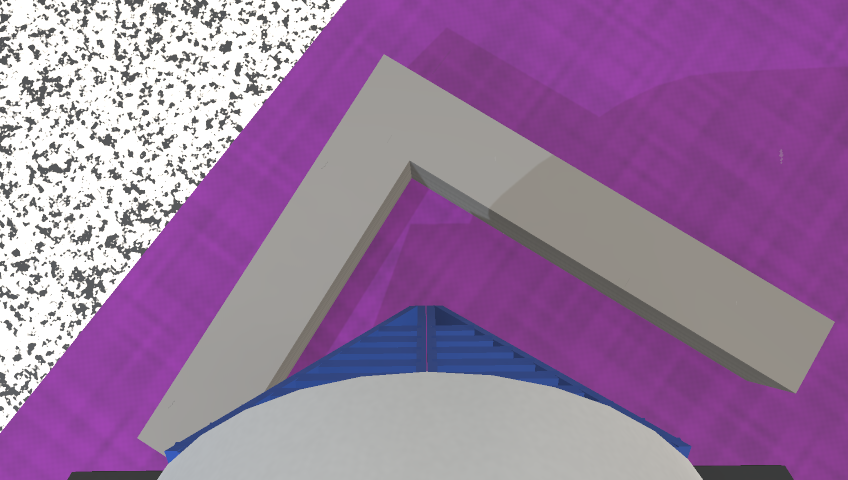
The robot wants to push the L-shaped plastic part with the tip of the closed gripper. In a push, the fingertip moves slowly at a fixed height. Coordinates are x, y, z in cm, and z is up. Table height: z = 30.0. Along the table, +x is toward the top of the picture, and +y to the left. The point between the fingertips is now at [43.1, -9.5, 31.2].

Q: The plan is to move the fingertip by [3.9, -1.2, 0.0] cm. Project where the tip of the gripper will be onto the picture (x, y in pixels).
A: [482, 132]

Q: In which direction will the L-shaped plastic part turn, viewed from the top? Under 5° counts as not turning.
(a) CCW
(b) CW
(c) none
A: c
